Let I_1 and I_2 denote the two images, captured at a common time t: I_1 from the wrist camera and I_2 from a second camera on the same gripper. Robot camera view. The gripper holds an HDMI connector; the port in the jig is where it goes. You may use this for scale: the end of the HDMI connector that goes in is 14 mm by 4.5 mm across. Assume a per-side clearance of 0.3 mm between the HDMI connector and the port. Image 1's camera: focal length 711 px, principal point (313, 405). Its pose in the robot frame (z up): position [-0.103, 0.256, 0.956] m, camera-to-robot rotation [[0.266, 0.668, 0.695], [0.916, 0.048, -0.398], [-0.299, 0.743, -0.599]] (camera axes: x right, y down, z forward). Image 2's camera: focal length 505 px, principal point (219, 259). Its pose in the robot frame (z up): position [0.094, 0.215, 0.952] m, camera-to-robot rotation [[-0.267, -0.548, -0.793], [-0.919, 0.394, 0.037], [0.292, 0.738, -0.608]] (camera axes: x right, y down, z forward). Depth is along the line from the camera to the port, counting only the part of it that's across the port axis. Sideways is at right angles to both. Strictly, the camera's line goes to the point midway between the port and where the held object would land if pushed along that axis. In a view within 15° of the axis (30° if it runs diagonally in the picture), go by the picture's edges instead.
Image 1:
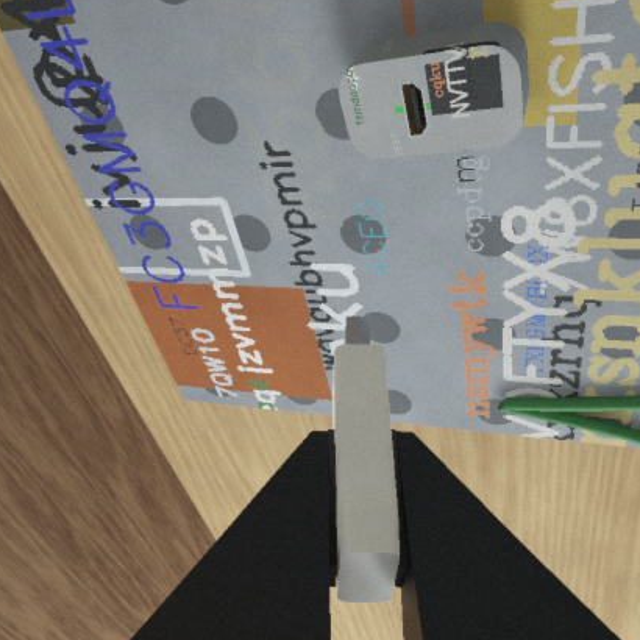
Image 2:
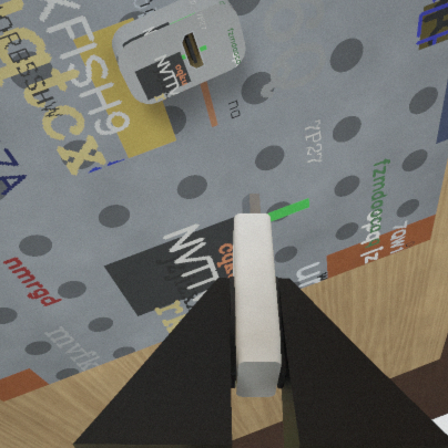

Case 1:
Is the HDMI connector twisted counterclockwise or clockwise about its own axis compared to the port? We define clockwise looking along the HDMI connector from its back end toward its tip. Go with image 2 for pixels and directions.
Clockwise

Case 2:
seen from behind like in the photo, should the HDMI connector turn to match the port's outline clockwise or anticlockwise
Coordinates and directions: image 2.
anticlockwise
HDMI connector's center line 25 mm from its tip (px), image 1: (360, 443)
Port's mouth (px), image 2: (192, 51)
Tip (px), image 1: (355, 341)
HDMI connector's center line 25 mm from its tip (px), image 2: (253, 283)
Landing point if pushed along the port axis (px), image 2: (173, 53)

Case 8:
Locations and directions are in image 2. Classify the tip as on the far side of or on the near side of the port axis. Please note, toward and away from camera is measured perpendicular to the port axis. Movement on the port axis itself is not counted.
Near side

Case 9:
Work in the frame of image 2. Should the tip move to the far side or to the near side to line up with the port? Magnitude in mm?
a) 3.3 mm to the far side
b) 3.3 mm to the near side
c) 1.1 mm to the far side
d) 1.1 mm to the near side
a
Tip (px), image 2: (249, 211)
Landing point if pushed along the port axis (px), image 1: (442, 115)
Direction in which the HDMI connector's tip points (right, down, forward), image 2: [0.00, -0.77, 0.63]

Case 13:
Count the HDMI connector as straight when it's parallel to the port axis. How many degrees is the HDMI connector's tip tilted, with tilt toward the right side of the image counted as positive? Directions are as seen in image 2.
16°

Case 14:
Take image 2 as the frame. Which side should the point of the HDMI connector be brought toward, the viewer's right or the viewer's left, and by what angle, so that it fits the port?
The viewer's left, 16°
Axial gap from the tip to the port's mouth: 89.6 mm

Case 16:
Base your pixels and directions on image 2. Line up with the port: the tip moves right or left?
Right

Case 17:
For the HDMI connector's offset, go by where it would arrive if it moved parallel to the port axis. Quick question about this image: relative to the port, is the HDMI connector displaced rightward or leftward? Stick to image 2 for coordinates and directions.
It's displaced leftward.
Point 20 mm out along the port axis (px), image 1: (398, 148)
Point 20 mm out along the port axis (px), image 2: (206, 78)
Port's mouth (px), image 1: (415, 109)

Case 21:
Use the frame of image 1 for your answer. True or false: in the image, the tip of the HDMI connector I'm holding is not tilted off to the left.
False
